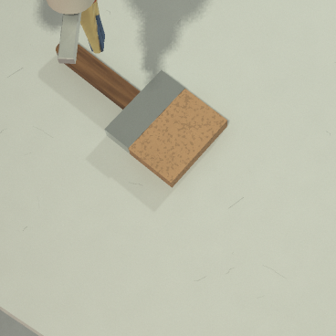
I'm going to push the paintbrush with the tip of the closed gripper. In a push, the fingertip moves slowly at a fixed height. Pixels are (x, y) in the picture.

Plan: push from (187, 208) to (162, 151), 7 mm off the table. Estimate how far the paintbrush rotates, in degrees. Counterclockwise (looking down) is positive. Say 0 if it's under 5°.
0

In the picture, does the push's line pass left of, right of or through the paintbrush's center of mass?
Through it

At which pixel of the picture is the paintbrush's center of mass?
(145, 111)

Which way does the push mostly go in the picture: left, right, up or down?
up
